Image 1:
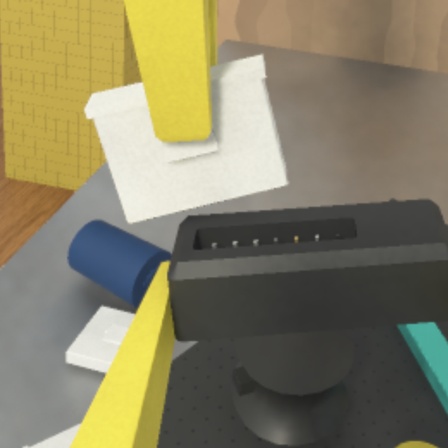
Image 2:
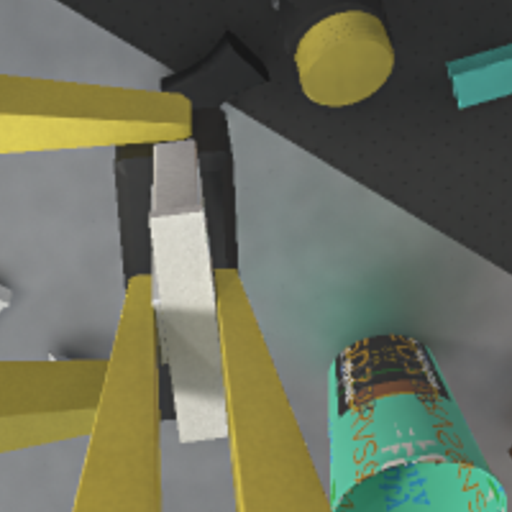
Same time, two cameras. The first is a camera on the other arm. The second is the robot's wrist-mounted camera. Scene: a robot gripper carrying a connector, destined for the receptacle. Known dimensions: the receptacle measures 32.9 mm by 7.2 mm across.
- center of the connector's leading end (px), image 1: [209, 196]
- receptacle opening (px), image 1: [275, 233]
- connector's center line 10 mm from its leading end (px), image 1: [197, 153]
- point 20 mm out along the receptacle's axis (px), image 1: [269, 145]
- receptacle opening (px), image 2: [176, 268]
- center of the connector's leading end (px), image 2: [186, 235]
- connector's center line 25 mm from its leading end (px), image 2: [191, 325]
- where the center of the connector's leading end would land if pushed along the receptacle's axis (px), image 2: [184, 203]
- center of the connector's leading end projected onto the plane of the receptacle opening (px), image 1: [213, 231]
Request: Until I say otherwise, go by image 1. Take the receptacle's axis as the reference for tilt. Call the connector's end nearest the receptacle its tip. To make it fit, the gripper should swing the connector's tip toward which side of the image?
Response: Left
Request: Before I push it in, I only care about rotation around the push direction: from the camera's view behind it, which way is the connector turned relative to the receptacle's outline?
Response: Counterclockwise
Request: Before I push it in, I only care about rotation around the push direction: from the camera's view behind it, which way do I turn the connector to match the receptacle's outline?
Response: Clockwise
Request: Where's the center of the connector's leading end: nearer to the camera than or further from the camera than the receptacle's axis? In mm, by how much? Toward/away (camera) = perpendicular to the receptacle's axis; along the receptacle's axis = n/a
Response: further, 3.4 mm
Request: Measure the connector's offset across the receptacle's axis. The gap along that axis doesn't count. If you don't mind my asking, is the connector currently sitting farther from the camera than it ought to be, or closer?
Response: farther
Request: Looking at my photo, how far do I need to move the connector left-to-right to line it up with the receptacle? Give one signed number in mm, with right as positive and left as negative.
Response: +12.6 mm
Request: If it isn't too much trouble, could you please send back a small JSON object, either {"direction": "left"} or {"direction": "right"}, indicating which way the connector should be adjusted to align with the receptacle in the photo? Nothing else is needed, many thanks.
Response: {"direction": "right"}
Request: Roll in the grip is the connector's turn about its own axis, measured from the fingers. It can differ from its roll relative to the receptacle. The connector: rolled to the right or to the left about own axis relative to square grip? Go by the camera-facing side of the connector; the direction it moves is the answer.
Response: right
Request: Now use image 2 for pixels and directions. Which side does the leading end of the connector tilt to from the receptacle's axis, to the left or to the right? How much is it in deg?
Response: right, 1°
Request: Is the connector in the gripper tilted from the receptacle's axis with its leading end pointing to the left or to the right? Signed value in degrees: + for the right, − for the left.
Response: 1
